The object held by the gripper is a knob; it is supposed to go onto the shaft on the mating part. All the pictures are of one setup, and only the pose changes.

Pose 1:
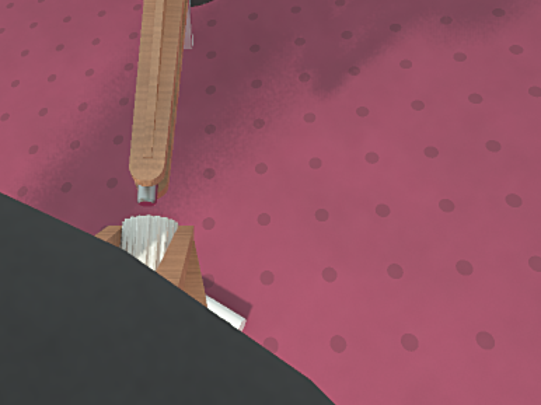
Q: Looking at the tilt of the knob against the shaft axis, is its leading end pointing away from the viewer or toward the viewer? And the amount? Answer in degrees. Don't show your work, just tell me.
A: 0°
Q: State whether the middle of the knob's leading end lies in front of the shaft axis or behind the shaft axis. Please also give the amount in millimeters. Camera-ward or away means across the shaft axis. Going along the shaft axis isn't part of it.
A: 1 mm in front
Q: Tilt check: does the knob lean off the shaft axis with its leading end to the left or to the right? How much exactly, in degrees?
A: 0°
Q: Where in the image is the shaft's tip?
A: (146, 204)
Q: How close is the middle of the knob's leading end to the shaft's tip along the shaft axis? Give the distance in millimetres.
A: 8 mm

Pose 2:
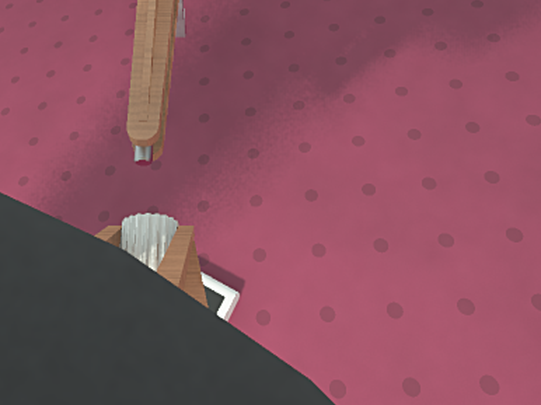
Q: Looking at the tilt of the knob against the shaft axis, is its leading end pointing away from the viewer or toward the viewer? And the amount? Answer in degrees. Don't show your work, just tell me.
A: 1° away
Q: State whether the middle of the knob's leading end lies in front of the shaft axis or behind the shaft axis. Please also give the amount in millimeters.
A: 7 mm in front
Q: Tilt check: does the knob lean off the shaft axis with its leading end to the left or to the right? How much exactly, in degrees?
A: 1° left
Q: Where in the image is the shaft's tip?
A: (142, 162)
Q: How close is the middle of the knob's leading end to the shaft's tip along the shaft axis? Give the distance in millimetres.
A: 26 mm

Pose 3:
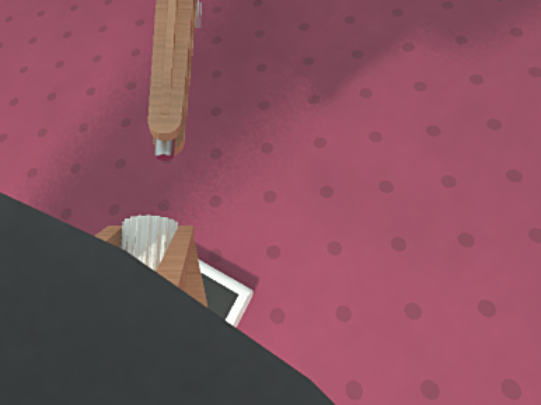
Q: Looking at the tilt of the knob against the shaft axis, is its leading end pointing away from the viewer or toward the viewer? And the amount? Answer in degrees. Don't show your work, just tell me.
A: 0°
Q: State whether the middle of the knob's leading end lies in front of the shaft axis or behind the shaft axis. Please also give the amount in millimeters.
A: 1 mm behind
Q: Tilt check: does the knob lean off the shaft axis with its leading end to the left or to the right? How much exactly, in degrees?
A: 0°
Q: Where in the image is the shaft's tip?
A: (164, 157)
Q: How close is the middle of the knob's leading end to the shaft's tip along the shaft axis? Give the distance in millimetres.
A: 24 mm

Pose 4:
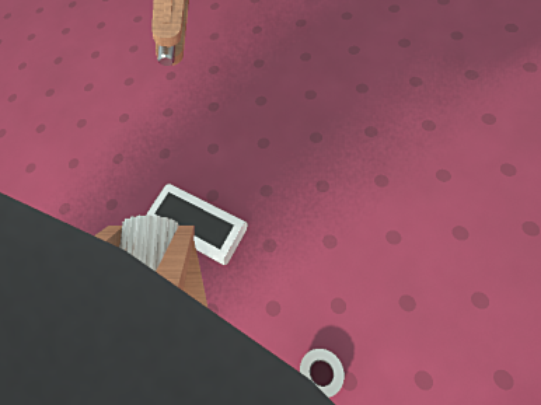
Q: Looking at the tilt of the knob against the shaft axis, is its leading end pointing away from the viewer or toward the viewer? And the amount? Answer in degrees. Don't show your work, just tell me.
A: 0°
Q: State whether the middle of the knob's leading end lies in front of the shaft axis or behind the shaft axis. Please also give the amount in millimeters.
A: 0 mm
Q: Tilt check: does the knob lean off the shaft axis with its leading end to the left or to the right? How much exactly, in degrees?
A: 0°
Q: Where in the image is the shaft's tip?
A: (165, 61)
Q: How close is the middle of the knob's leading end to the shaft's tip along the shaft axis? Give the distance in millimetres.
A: 69 mm

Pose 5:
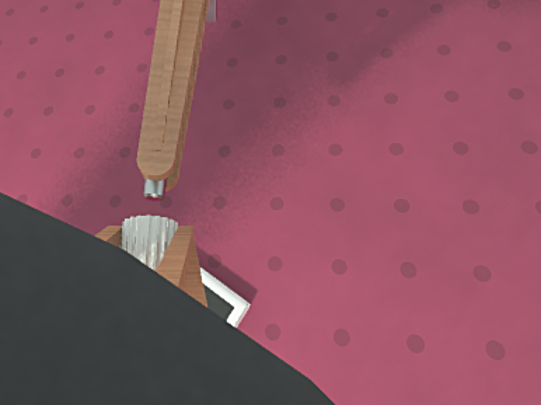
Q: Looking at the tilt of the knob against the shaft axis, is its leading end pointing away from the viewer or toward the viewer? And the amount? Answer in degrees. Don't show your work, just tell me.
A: 6° away
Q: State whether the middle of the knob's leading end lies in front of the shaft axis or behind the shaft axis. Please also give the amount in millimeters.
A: 7 mm behind
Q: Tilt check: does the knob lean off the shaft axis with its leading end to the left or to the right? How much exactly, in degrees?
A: 4° left
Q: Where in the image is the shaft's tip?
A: (153, 198)
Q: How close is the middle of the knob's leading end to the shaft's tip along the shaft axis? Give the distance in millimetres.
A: 7 mm
